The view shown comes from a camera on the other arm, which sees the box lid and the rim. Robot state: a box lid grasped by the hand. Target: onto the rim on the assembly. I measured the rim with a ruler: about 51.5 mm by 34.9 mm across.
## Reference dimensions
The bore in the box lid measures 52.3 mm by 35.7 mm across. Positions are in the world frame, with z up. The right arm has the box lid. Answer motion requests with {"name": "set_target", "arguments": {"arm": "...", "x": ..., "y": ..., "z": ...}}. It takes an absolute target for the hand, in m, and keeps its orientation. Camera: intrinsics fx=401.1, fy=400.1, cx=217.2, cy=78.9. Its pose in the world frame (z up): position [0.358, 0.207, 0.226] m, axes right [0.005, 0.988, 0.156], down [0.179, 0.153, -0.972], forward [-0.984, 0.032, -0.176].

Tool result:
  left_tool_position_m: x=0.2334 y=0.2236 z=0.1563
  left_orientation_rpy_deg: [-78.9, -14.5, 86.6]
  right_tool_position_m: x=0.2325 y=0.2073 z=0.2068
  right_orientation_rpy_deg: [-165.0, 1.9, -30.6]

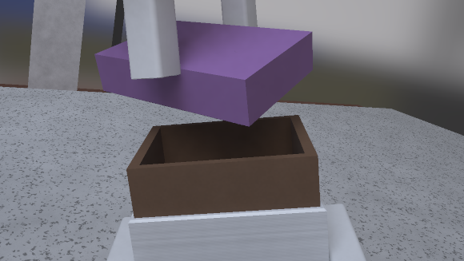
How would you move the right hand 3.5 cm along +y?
{"name": "set_target", "arguments": {"arm": "right", "x": 0.2325, "y": 0.2423, "z": 0.2068}}
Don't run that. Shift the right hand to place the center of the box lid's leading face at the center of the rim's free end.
{"name": "set_target", "arguments": {"arm": "right", "x": 0.2410, "y": 0.2149, "z": 0.1912}}
